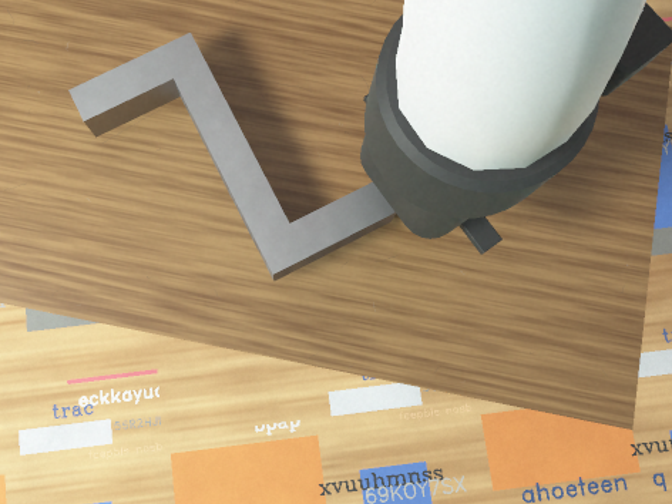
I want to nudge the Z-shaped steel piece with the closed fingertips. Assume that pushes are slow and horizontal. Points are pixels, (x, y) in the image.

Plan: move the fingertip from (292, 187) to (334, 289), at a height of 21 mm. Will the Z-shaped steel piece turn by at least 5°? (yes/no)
yes
